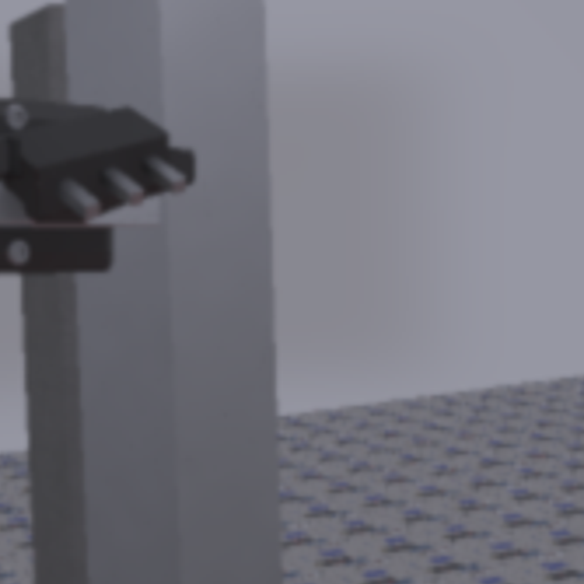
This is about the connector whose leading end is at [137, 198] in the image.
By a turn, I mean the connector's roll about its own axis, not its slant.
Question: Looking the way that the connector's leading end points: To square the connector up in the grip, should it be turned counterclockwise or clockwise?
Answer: Counterclockwise
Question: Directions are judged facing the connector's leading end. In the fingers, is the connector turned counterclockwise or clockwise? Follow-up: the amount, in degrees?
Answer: 16.9° counterclockwise
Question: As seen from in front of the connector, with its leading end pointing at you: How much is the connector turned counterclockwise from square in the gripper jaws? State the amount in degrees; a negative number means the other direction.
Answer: 16.9
